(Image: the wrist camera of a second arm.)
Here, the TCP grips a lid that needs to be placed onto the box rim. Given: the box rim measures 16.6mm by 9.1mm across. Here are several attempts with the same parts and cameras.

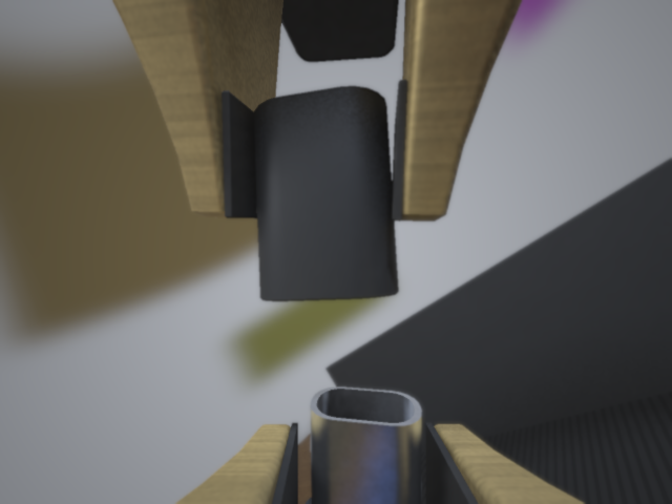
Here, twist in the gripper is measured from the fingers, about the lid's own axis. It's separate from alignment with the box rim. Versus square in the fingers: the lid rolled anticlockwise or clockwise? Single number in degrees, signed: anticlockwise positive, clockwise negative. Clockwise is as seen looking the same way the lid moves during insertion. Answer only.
0
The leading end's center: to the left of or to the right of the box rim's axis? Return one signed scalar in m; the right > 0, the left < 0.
-0.0053
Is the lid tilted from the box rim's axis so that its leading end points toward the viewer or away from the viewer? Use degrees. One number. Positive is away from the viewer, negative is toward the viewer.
-6
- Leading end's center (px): (329, 295)

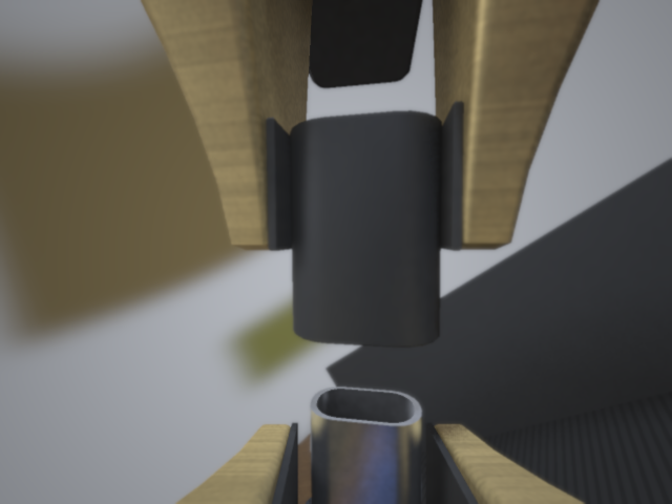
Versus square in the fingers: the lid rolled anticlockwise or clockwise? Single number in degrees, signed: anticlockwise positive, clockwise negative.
0
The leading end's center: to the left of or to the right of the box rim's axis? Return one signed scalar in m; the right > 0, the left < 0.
0.0000
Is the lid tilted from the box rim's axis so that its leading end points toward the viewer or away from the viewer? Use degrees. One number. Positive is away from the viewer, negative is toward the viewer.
0
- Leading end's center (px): (364, 329)
